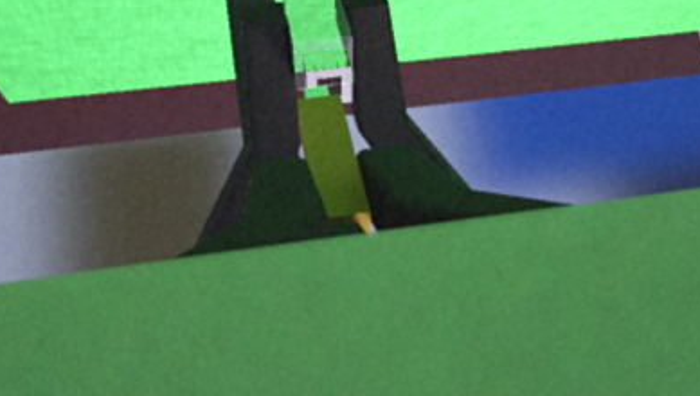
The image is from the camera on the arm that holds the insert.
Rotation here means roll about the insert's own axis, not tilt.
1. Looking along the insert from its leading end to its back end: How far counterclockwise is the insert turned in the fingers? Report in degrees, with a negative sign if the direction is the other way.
0
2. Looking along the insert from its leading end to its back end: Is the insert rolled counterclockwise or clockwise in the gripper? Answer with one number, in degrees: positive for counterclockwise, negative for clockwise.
0
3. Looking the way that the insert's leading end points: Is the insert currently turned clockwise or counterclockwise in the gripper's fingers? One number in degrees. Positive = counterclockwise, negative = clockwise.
0
